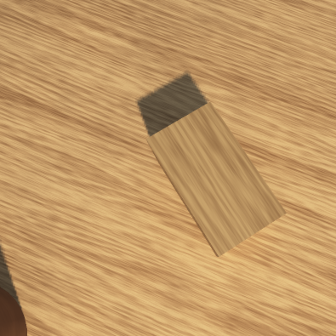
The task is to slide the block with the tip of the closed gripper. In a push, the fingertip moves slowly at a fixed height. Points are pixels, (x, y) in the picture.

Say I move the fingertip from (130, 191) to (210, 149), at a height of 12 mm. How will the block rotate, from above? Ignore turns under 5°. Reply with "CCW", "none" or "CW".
CW
